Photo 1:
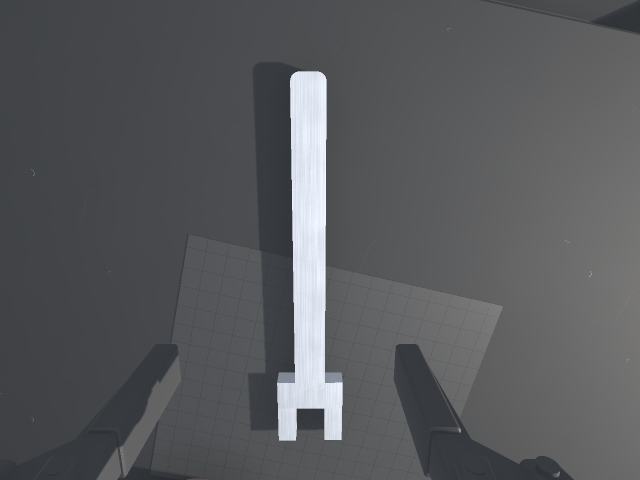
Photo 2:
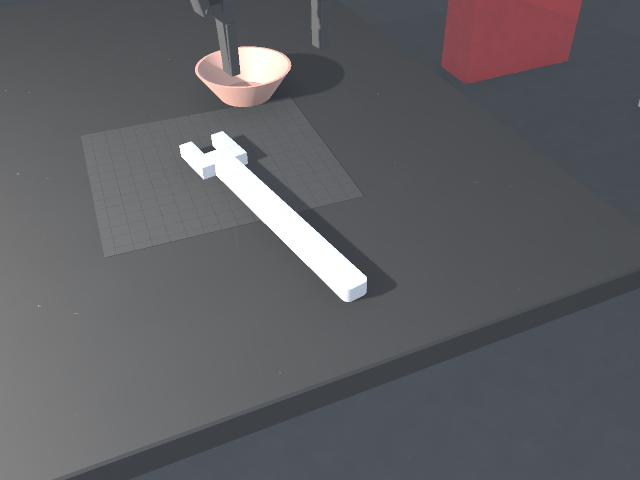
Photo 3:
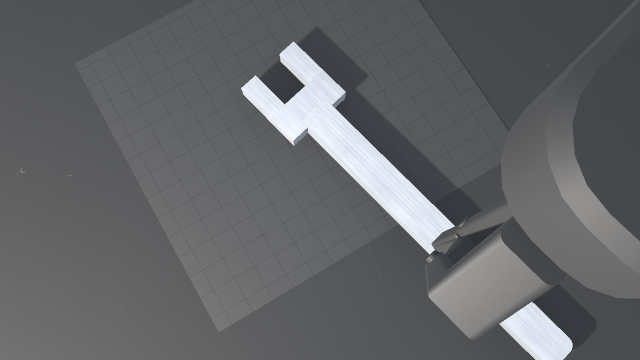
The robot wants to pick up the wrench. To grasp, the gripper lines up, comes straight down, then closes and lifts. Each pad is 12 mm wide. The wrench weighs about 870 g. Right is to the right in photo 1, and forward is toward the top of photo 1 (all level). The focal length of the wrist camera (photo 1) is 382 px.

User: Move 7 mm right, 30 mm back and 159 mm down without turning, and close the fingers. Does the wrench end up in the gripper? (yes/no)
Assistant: yes

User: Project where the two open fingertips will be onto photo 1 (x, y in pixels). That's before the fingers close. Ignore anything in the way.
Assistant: (264, 280) and (360, 281)

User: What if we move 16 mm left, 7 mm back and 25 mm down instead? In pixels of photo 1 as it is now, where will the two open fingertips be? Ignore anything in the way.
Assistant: (163, 343) and (343, 343)

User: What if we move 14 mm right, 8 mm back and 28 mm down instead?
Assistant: (237, 341) and (413, 342)

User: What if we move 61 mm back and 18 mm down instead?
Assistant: (207, 465) and (379, 465)

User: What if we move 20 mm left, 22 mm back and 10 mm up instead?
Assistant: (116, 438) and (338, 438)
